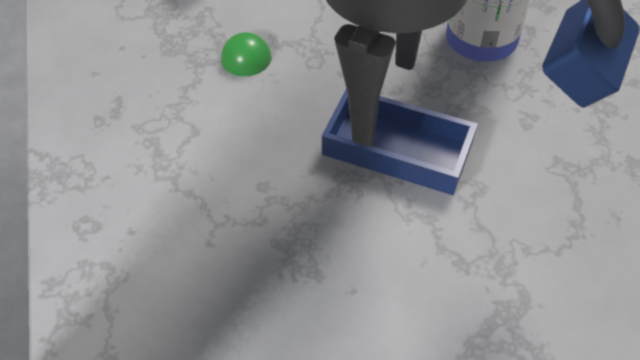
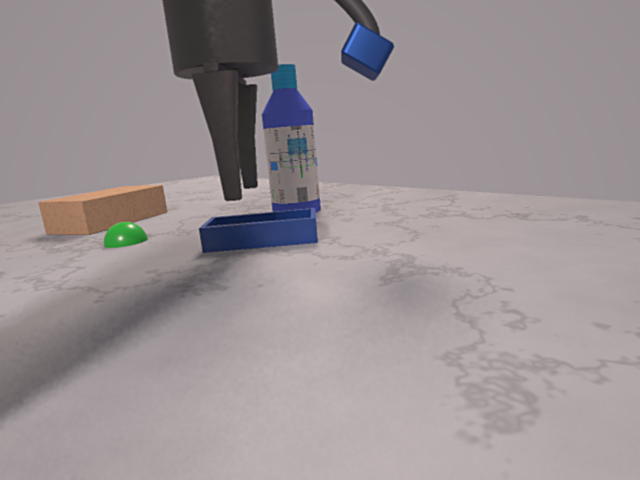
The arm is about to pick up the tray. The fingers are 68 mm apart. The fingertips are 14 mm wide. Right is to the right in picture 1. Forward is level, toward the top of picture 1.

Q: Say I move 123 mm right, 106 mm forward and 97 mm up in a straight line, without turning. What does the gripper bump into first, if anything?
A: The bottle
